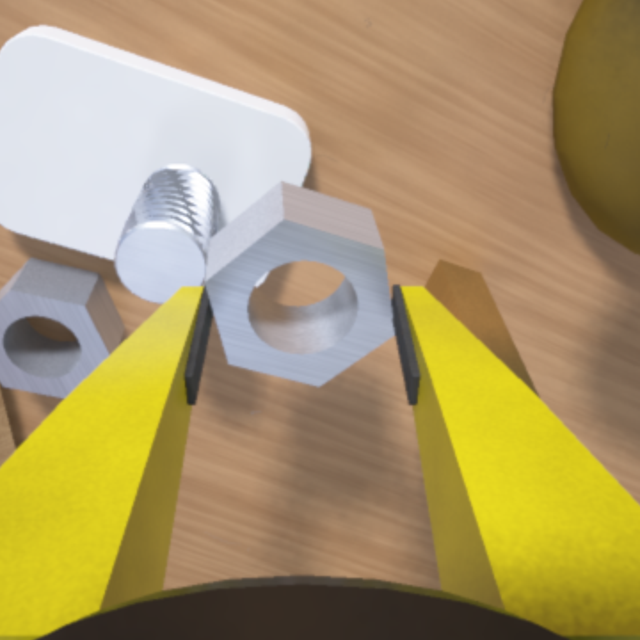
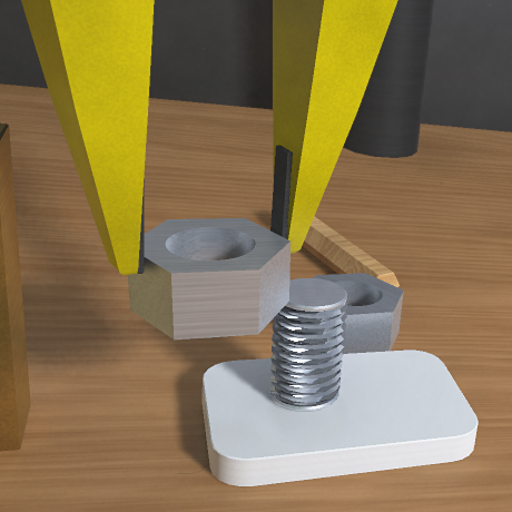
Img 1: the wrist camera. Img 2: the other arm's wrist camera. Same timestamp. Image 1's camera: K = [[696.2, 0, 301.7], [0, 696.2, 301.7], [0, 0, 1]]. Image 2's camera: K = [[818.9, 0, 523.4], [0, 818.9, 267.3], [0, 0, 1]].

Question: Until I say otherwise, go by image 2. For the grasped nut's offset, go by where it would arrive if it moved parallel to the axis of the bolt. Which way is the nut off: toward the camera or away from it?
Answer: Toward the camera, 17.0 mm.

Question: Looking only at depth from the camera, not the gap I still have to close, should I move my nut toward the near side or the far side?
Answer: Toward the far side.

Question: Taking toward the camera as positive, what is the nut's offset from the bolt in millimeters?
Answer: 17.0 mm

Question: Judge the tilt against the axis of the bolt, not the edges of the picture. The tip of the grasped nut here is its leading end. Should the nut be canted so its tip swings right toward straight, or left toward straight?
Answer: Left

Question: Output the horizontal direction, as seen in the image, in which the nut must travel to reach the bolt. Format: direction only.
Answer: right
